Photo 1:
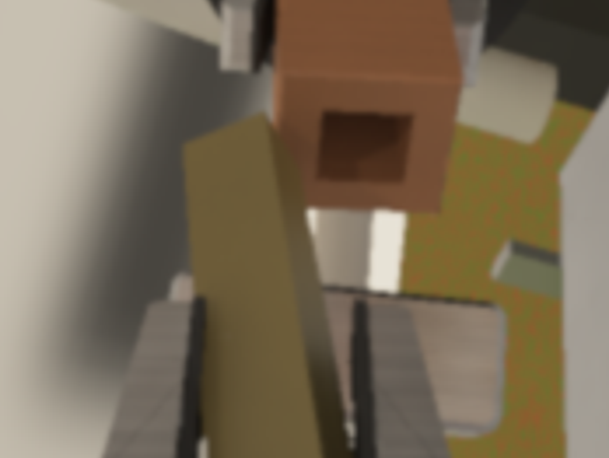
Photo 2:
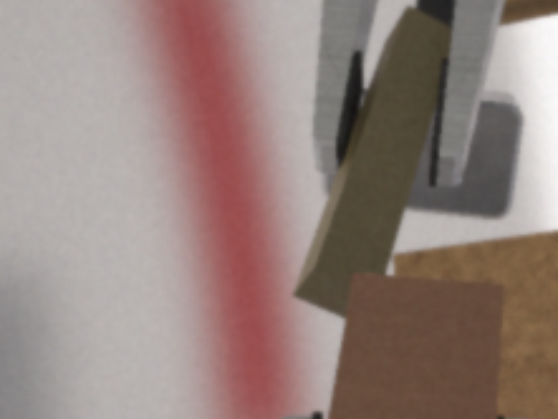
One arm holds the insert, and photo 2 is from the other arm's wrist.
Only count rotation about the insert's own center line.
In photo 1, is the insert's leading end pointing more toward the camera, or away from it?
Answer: away
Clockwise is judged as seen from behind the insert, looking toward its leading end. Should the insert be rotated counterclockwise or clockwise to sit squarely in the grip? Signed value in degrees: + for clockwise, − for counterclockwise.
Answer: 24
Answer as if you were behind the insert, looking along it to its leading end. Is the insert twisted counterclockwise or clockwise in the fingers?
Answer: counterclockwise
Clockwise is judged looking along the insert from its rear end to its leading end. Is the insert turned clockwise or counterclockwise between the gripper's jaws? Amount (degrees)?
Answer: counterclockwise, 24°
